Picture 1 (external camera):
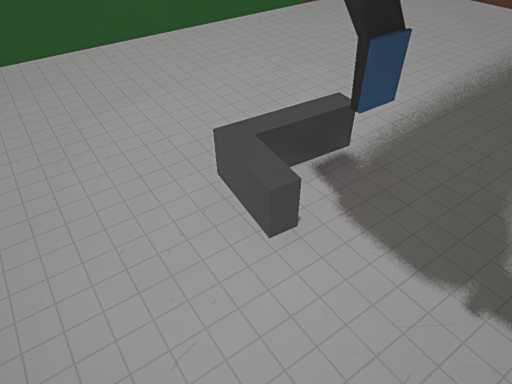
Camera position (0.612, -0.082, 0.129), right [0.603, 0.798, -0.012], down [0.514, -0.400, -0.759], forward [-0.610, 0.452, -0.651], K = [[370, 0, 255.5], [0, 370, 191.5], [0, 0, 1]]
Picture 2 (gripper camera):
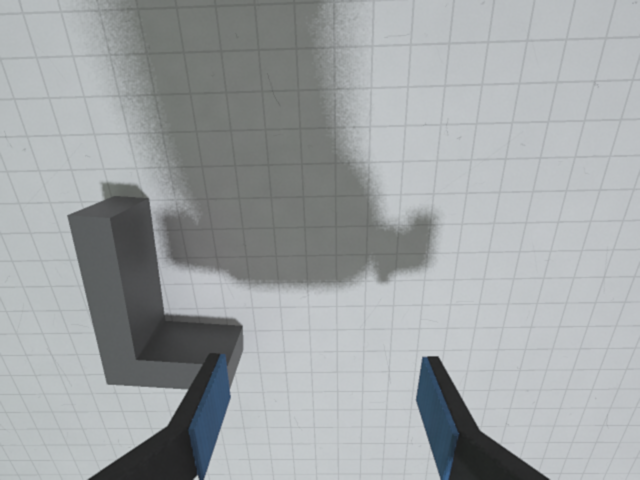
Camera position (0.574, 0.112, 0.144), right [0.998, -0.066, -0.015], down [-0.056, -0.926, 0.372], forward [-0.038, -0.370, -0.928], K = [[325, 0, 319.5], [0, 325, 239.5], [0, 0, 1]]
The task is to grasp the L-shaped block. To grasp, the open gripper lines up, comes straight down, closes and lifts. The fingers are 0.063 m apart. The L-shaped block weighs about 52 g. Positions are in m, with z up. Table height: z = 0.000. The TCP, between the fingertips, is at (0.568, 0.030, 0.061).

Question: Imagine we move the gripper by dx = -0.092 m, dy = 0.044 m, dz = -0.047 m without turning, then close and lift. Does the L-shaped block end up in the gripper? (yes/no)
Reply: yes

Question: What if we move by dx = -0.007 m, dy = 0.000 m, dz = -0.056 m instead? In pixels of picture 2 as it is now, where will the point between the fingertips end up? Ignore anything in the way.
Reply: (309, 291)

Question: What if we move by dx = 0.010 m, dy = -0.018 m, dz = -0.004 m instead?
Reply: (354, 405)

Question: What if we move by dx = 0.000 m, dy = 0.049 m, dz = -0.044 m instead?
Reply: (316, 200)

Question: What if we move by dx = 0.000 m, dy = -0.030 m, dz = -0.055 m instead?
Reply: (327, 340)
